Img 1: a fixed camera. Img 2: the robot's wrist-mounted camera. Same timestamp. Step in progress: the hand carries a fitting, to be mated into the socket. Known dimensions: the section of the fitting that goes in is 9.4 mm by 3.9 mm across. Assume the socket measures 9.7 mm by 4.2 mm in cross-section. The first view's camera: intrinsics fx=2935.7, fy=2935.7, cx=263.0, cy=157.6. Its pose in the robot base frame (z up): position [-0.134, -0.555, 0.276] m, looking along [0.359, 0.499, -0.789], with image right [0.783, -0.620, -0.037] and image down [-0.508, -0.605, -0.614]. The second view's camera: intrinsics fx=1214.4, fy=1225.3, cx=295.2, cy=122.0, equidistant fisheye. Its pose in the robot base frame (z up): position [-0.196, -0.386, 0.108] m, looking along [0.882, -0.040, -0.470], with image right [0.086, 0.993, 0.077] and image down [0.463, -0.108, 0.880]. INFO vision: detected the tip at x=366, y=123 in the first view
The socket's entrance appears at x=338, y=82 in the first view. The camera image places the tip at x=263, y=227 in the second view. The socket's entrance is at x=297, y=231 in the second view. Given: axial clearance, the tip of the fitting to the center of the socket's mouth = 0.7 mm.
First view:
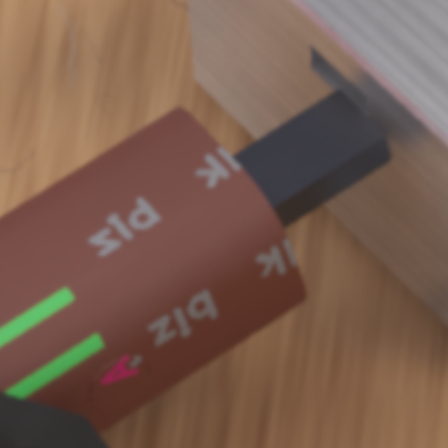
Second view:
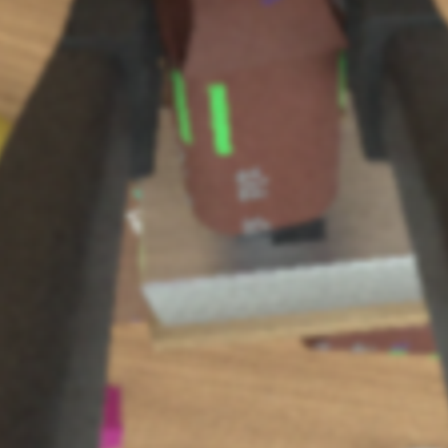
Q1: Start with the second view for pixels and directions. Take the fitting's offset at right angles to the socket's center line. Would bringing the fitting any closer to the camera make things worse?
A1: No

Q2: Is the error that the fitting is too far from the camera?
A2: Yes

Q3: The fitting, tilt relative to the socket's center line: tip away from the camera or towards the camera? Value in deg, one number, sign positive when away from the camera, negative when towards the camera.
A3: -6

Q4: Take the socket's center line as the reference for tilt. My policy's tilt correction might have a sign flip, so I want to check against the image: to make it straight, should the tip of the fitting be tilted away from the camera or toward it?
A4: The tip should be tilted away from the camera.

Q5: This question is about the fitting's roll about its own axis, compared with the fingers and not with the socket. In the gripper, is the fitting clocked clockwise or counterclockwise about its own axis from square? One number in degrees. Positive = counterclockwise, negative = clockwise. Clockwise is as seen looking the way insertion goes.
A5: 9

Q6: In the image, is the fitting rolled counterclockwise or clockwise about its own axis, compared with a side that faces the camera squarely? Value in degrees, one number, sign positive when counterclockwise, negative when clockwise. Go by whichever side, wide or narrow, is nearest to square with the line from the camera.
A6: 9

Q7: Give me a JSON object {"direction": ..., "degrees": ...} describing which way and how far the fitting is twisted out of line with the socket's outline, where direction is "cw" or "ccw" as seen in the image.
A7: {"direction": "ccw", "degrees": 9}

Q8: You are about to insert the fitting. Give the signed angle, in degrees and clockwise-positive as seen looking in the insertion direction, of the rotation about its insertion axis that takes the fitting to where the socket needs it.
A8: +9°

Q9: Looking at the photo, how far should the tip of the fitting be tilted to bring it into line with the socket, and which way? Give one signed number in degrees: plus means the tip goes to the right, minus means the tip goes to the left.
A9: 6°

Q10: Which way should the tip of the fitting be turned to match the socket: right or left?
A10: Right
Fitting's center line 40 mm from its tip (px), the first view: x=55, y=321
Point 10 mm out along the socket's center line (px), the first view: x=266, y=128
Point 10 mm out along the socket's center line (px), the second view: x=292, y=207
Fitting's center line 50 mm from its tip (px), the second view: x=251, y=37
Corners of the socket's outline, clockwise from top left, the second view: x=267, y=223, x=325, y=217, x=327, y=240, x=269, y=246
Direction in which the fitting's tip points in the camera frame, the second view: [0.01, 0.57, 0.82]
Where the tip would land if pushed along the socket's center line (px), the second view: x=263, y=228
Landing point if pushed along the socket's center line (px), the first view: x=371, y=119
